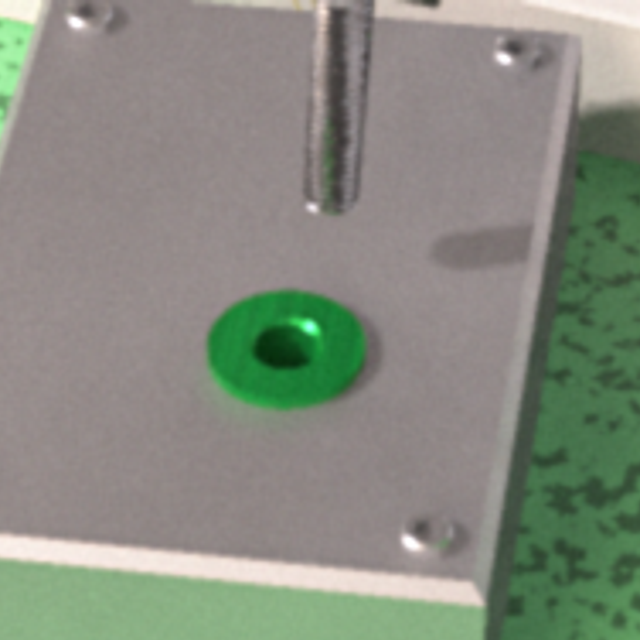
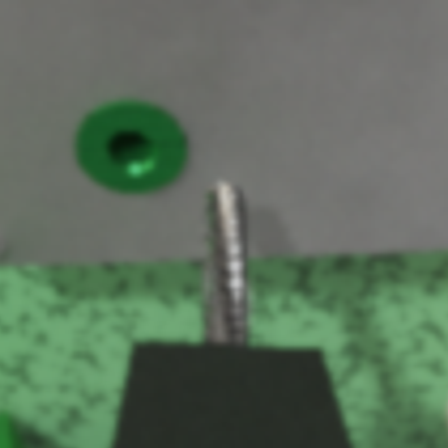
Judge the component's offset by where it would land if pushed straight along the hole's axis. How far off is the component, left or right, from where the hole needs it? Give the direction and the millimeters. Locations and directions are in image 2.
11.5 mm right
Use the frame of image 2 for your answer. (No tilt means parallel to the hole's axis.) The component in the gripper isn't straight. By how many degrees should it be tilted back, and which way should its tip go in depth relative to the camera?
4°, tip away from the camera
